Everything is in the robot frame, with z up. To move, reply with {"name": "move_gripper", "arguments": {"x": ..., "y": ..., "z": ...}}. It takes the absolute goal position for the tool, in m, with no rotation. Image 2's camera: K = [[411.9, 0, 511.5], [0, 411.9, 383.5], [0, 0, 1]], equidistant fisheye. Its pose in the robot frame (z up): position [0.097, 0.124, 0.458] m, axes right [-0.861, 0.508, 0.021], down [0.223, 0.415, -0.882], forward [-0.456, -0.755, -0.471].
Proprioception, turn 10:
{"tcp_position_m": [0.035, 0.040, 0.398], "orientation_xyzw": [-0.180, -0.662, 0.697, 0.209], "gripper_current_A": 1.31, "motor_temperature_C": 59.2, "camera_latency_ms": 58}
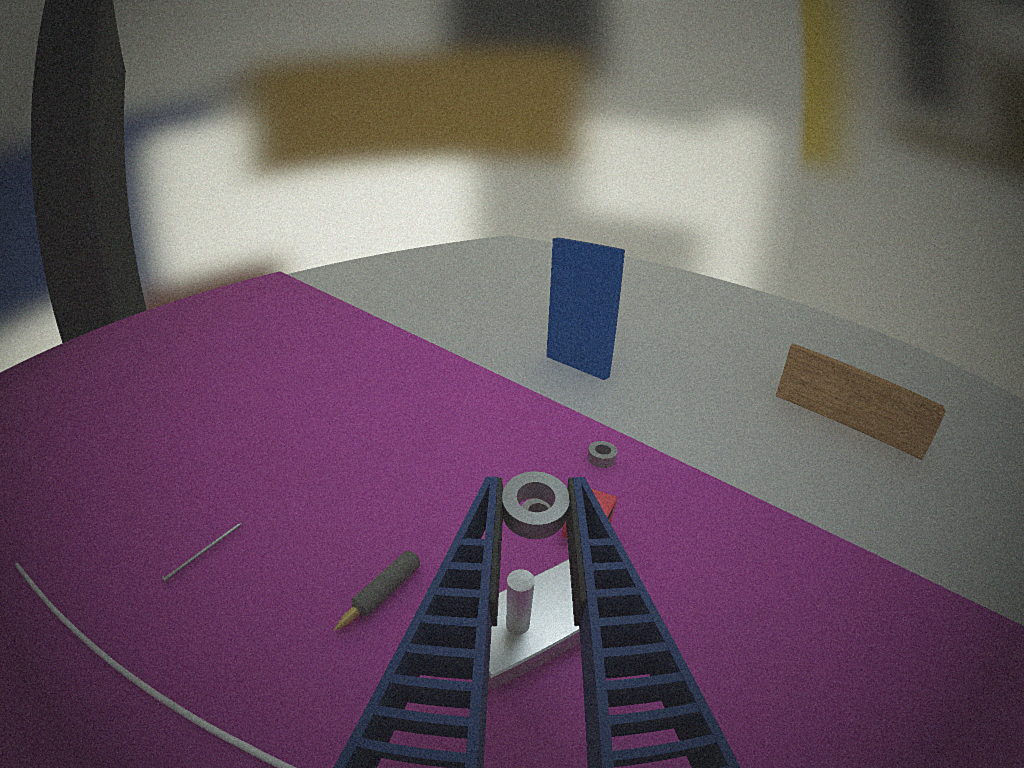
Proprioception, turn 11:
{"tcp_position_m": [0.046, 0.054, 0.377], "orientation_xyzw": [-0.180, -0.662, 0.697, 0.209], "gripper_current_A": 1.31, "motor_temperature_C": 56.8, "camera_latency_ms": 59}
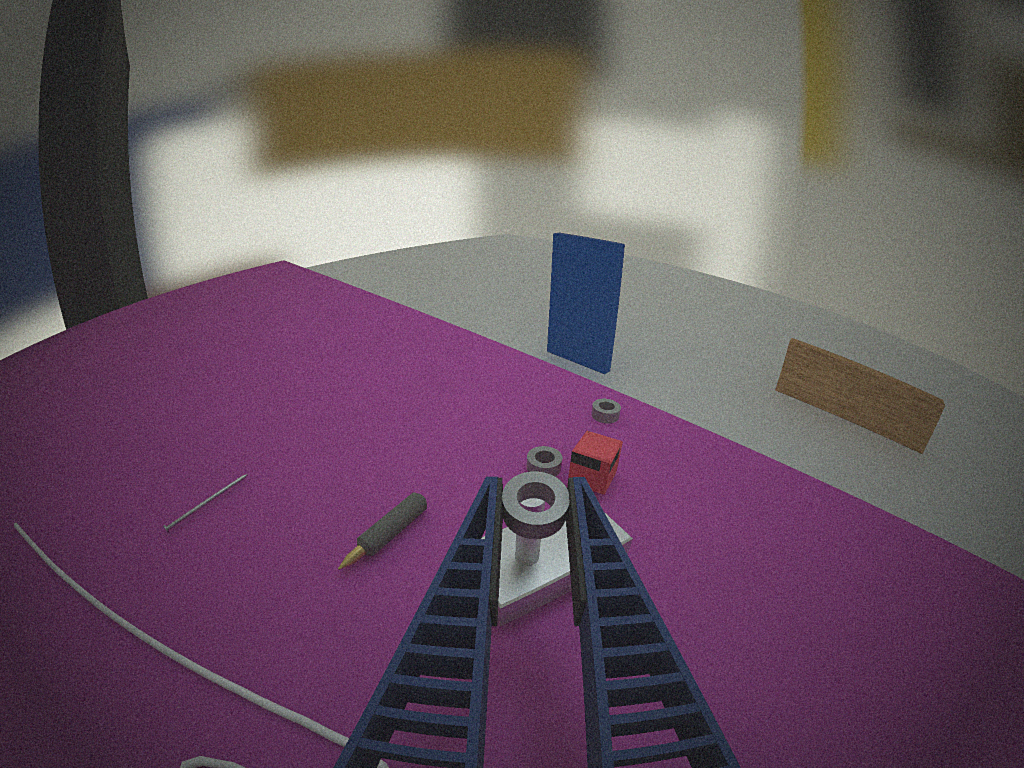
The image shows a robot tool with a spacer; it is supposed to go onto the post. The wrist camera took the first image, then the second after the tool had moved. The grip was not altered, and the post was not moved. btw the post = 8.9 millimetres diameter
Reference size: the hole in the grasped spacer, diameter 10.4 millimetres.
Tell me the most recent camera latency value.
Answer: 59 ms
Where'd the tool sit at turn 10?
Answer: [0.035, 0.040, 0.398]
